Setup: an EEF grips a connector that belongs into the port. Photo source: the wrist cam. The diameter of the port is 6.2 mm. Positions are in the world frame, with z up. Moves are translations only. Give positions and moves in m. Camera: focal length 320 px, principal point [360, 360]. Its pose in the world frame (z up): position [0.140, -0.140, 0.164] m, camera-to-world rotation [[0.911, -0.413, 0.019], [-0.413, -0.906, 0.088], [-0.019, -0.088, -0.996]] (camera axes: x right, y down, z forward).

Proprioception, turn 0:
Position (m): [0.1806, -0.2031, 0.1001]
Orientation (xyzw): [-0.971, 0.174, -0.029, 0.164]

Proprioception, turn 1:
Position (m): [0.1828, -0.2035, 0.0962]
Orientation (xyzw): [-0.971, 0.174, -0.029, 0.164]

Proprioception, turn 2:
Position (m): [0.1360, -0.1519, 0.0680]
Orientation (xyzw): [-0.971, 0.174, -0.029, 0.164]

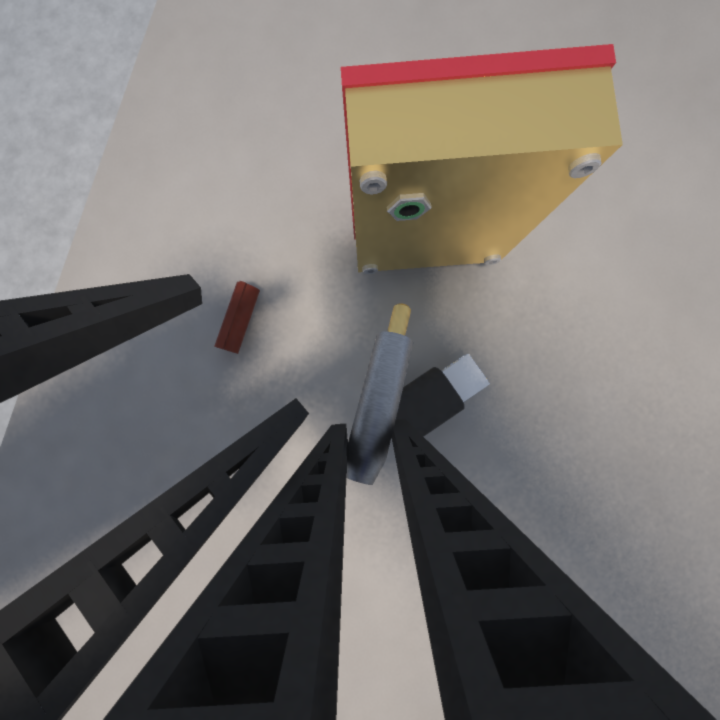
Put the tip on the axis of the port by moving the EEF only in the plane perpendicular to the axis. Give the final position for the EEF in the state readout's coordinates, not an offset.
[0.1393, -0.1531, 0.0737]
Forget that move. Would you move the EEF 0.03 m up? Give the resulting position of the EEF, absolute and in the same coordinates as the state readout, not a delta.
[0.1360, -0.1519, 0.0980]
